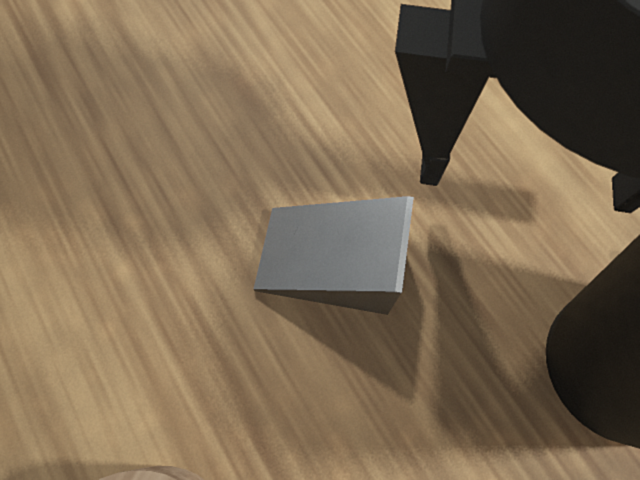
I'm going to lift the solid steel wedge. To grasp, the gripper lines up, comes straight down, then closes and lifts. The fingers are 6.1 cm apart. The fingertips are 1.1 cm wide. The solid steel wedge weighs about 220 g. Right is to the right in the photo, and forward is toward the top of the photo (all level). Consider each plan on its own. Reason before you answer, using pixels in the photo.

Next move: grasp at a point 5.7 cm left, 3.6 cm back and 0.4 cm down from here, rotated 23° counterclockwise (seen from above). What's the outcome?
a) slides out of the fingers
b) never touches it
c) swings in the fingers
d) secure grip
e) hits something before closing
Open fingertips: [278, 303] and [453, 262]
Their height above the table: 1.7 cm
Way in: clear.
The fingers overlap it by 1.4 cm from their tips.
They meet a corner or a slope.
That's too steep for friction to hold.
Answer: a

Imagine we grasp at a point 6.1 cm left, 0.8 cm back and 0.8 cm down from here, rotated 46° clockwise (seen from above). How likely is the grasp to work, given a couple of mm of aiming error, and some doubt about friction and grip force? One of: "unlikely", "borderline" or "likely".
Open fingertips: [304, 150] and [404, 277]
Their height above the table: 1.4 cm
Way in: a finger hits the solid steel wedge at [399, 273].
Answer: unlikely
